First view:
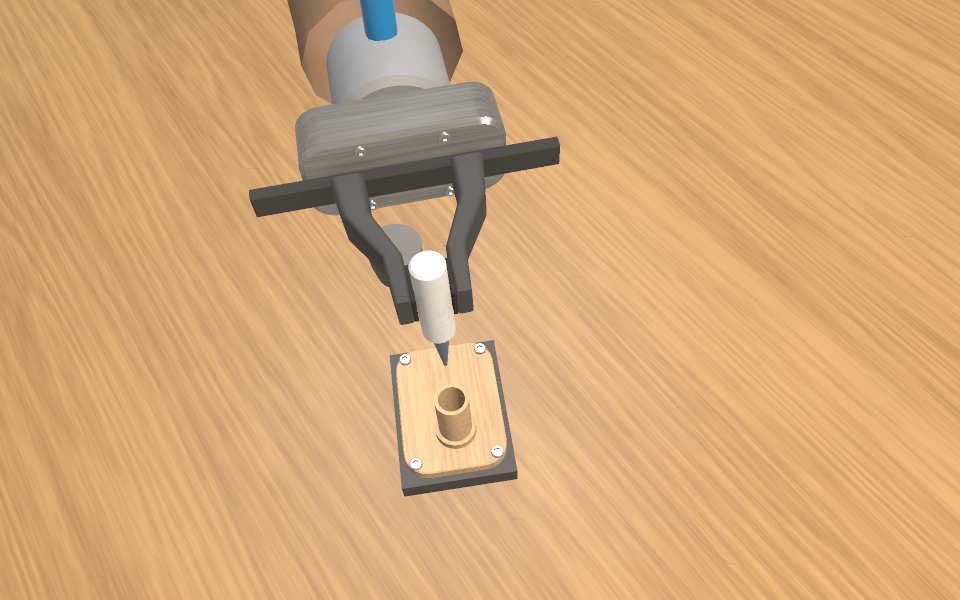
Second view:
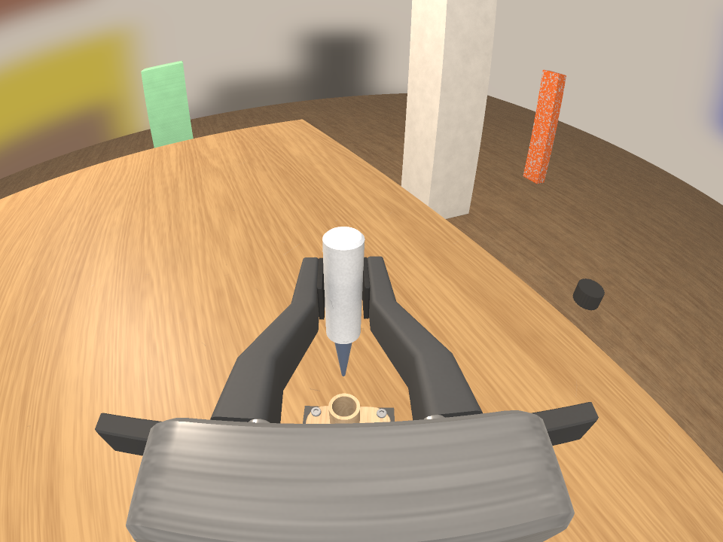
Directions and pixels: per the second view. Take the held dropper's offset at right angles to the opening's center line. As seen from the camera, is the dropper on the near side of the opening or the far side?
near

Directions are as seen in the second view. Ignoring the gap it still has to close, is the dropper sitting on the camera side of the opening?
Yes
